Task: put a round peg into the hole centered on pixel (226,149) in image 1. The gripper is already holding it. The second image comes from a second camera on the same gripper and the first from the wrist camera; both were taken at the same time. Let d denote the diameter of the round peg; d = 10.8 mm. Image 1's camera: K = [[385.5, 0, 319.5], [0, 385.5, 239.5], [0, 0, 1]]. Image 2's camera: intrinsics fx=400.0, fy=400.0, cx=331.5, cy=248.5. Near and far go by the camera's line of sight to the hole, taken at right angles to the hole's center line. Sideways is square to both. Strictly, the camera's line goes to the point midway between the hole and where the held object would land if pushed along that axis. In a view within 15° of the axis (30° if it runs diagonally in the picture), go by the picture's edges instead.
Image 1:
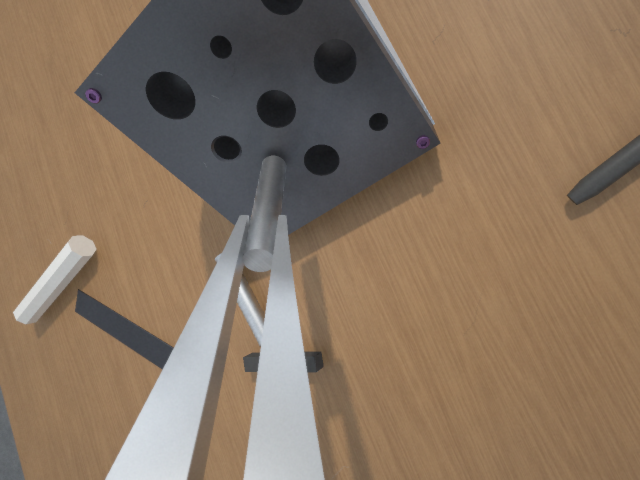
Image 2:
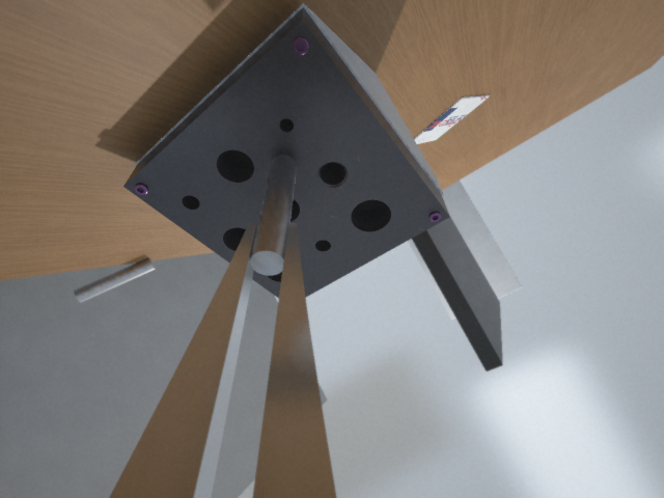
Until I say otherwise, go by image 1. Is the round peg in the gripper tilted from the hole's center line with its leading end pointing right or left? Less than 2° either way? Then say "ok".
ok
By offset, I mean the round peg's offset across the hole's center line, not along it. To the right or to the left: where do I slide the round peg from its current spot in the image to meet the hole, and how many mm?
To the left, 21.4 mm
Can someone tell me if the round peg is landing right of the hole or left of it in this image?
It's landing right of it.
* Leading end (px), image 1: (274, 166)
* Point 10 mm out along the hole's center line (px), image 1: (221, 161)
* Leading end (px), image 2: (283, 166)
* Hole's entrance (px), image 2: (332, 175)
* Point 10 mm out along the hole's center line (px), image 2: (333, 188)
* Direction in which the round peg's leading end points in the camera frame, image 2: [0.00, -0.68, 0.74]
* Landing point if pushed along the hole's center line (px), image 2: (284, 162)
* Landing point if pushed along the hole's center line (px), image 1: (274, 163)
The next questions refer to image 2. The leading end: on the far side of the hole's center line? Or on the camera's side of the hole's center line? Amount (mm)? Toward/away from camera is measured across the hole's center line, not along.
Camera's side, 5.1 mm
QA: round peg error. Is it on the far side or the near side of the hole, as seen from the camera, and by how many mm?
Near side, 5.1 mm
